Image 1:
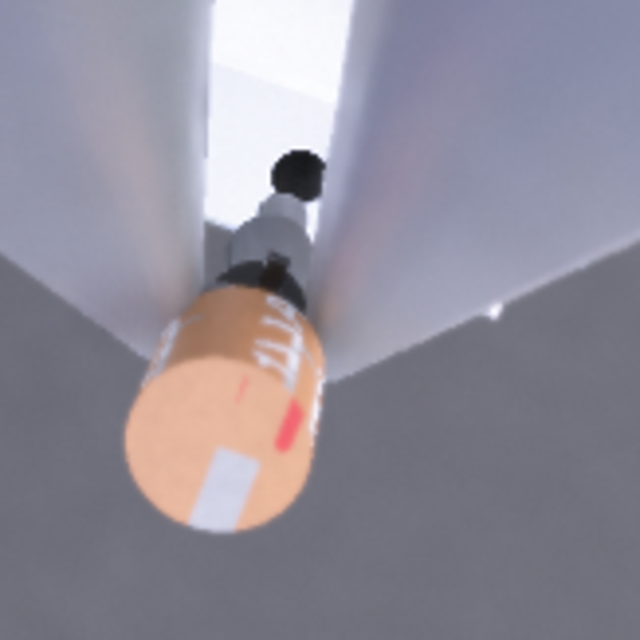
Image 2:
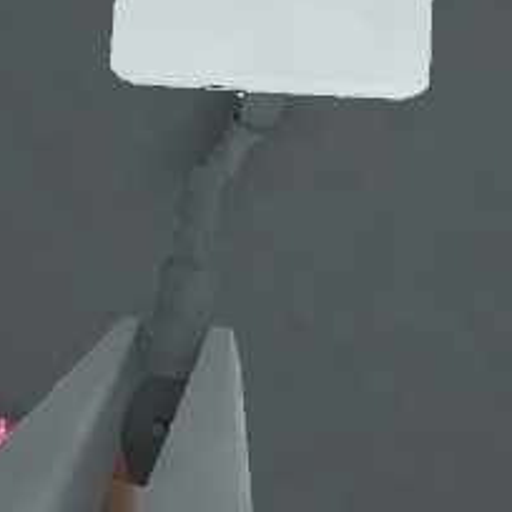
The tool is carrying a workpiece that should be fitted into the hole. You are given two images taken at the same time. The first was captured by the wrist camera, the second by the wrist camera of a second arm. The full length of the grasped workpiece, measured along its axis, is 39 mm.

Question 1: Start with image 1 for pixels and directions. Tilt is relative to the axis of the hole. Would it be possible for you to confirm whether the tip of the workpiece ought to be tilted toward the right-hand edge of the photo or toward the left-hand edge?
It ought to be tilted toward the left-hand edge.
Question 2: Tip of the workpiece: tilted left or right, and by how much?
Right by 4°
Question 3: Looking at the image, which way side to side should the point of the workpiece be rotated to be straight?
Left
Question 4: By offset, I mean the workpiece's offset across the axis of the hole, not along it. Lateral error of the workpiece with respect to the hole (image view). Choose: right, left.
Left
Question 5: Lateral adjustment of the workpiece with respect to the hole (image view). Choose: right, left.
Right
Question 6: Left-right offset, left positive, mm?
1.2 mm
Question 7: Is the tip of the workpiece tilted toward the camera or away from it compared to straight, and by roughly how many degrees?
Away from the camera, 10°
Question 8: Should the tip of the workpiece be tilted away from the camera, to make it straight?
No
